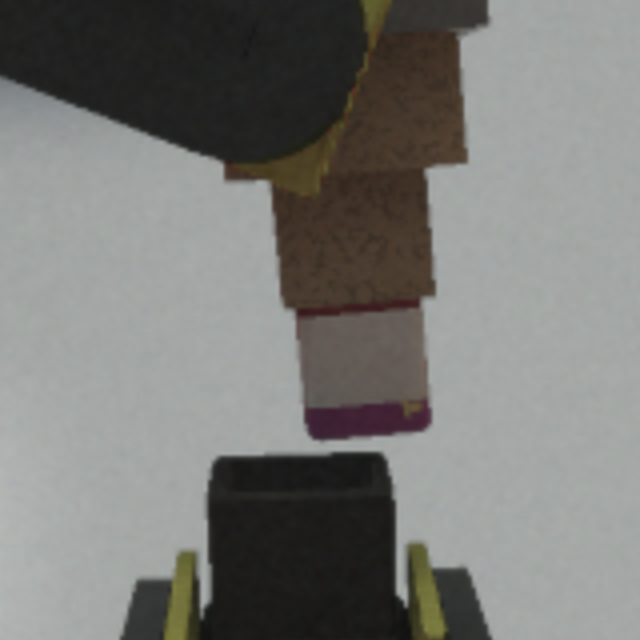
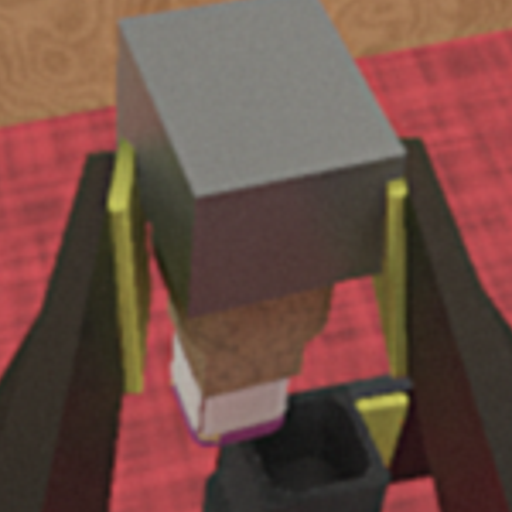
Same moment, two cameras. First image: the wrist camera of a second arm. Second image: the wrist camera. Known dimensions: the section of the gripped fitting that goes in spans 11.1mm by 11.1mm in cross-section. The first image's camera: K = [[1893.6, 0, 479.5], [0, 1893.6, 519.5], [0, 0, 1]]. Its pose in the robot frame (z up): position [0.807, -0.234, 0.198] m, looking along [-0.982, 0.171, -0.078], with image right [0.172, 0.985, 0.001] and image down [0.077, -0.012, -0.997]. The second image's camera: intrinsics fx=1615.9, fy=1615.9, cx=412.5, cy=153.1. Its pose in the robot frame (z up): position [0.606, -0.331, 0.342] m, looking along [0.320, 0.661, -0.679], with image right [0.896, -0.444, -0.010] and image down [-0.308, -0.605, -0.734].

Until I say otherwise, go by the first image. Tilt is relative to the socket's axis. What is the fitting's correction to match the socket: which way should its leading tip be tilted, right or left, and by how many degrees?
Left, 4 degrees
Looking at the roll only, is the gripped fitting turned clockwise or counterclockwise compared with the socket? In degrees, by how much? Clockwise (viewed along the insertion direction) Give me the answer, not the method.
2° counterclockwise
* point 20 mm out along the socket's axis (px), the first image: (292, 238)
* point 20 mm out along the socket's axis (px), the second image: (331, 324)
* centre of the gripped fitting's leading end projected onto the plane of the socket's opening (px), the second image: (225, 415)
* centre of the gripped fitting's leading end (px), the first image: (367, 427)
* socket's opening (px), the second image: (308, 442)
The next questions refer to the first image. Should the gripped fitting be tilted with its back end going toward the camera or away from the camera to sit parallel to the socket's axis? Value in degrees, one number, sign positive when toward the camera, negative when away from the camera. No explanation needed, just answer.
3
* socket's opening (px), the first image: (300, 472)
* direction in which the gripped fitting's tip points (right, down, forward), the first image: [0.07, 0.98, 0.21]
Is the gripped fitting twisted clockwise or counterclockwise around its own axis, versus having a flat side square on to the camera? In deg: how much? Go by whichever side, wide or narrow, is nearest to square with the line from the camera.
3° counterclockwise
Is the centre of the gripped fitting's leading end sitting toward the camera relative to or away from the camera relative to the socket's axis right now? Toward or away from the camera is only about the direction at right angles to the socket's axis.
away
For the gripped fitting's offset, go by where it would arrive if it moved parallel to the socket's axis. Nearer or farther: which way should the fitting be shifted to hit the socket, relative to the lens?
Nearer
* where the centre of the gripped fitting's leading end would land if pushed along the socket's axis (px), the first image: (368, 449)
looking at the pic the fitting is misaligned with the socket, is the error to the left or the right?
to the right
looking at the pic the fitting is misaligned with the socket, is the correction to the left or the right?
to the left
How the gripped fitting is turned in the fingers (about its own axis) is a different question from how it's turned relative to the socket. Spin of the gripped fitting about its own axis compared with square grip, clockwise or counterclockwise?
counterclockwise
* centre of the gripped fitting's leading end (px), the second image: (227, 404)
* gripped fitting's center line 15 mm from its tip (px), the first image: (353, 260)
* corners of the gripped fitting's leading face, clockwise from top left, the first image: (307, 424), (420, 414), (431, 431), (311, 442)
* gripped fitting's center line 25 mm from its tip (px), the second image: (240, 263)
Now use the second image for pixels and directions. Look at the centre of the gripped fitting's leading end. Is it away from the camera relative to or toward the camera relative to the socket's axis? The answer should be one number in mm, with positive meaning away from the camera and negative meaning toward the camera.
2
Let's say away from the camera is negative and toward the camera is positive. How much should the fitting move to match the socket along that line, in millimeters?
+2 mm
